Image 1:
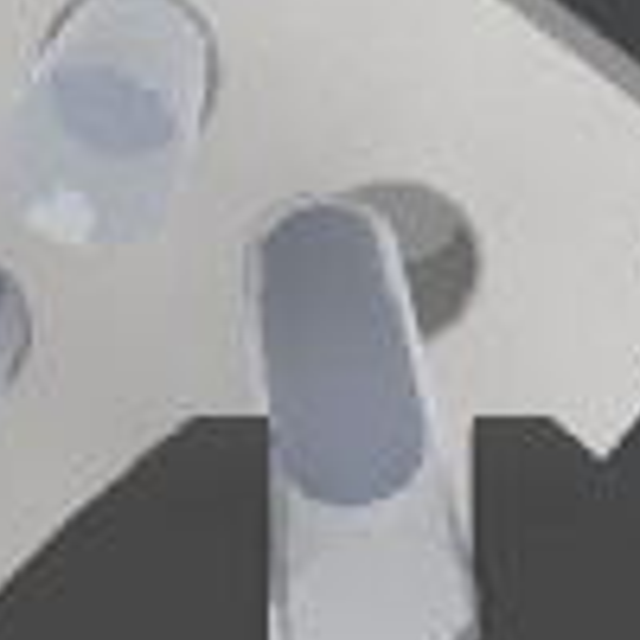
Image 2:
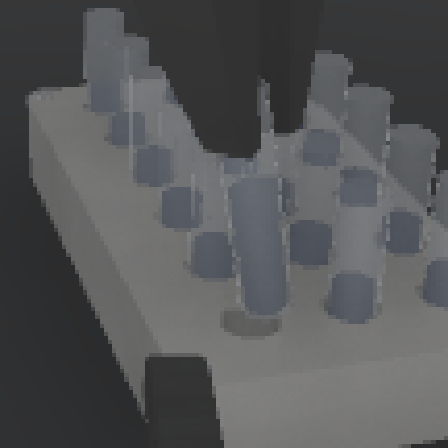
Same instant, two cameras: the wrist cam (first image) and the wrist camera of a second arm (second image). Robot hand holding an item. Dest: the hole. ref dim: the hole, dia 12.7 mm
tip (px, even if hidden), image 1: (320, 259)
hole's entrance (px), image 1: (393, 266)
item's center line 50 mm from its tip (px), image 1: (374, 588)
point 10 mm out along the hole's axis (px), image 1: (395, 301)
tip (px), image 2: (267, 307)
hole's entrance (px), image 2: (250, 321)
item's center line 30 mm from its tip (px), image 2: (251, 188)
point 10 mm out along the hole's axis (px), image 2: (253, 282)
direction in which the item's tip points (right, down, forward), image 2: [0.22, 0.82, 0.53]
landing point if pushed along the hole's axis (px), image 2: (266, 311)
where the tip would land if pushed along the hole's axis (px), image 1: (320, 255)
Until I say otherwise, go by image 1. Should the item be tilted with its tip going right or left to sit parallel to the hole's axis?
right
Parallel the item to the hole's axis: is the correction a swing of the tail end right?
no
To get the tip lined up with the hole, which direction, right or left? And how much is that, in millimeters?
right, 5.7 mm
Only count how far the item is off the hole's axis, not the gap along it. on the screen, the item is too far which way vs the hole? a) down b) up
b
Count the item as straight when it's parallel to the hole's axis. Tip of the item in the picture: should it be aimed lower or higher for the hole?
lower
